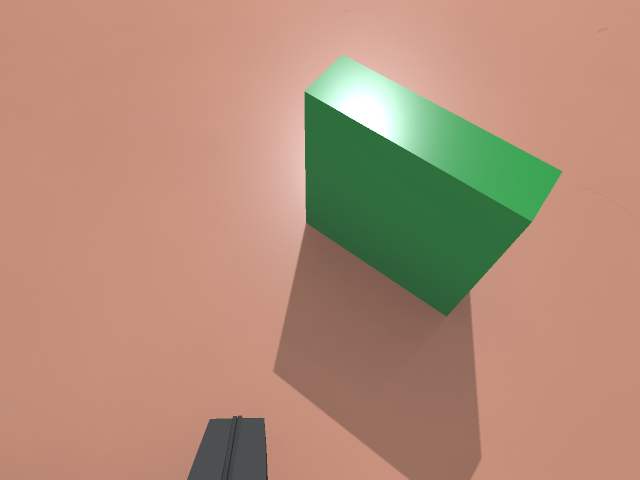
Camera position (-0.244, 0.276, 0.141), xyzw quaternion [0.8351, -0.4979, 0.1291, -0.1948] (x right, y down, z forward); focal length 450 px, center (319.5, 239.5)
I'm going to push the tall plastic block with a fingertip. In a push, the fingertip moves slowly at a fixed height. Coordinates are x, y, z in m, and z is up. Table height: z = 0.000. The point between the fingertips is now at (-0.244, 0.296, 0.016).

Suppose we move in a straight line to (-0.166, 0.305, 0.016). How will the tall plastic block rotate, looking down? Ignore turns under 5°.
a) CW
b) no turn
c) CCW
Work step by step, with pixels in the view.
The push goes from (239, 430) to (341, 190).
In the view, it goes mostly up.
The center of mass is at (401, 203). Projected to the push's height, it's at (392, 229).
The push's line passes left of the center of mass.
Pushing up, left of the center of mass, turns it clockwise.
Answer: a
